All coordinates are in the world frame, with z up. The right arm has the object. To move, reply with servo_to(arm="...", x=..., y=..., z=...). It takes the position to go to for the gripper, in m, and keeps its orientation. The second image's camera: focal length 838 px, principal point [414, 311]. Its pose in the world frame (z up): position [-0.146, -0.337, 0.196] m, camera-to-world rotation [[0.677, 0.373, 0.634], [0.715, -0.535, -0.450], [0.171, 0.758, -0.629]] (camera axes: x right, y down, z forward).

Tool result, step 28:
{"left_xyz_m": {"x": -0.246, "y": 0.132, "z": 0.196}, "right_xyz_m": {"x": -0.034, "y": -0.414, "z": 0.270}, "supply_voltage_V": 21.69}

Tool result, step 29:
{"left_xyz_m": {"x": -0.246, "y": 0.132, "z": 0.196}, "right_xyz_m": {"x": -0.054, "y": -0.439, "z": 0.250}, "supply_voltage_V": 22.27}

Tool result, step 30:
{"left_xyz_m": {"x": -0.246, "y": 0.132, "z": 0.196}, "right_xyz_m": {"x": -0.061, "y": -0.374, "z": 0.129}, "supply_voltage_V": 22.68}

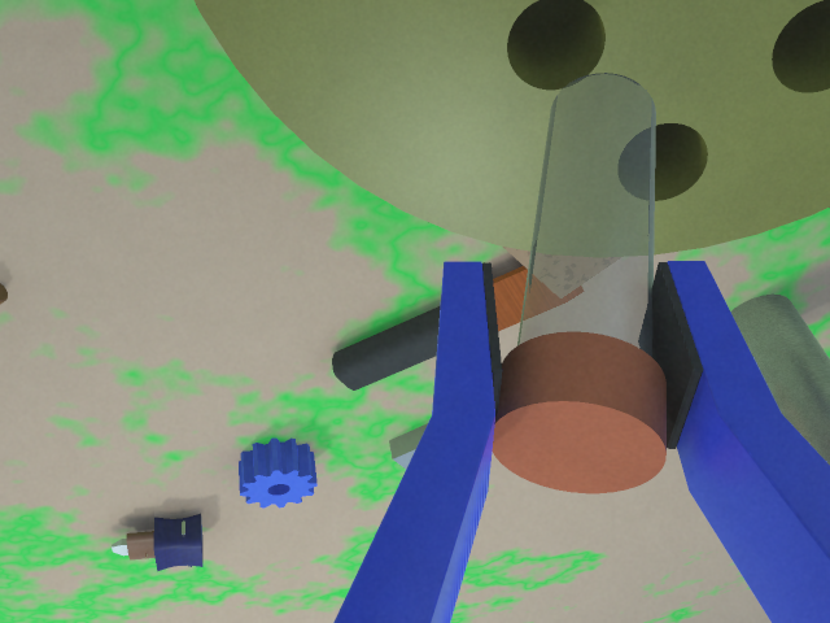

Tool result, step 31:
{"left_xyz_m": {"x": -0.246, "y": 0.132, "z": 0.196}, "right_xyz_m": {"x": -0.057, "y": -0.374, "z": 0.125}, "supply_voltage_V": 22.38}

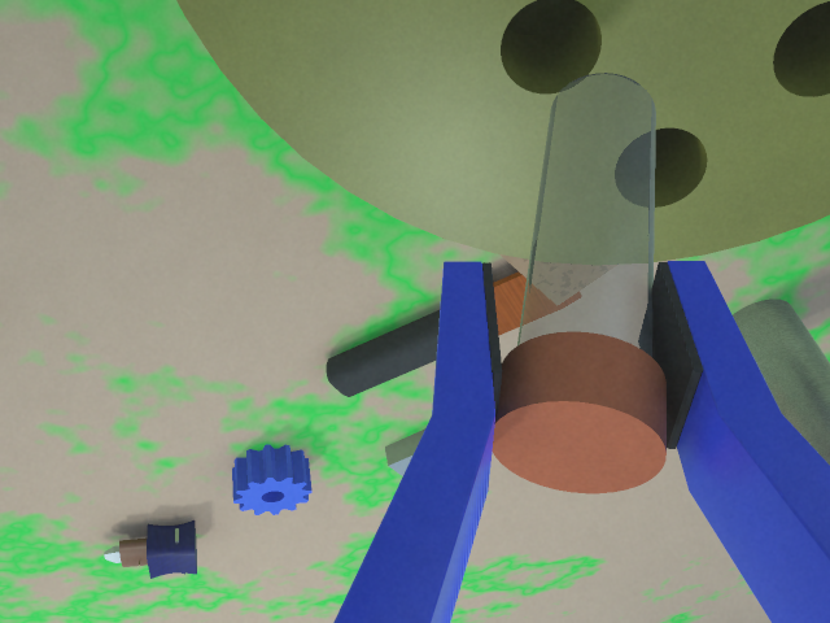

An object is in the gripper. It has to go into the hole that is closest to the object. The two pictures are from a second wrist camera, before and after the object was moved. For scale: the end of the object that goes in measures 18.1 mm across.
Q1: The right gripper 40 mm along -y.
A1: servo_to(arm="right", x=-0.057, y=-0.414, z=0.125)
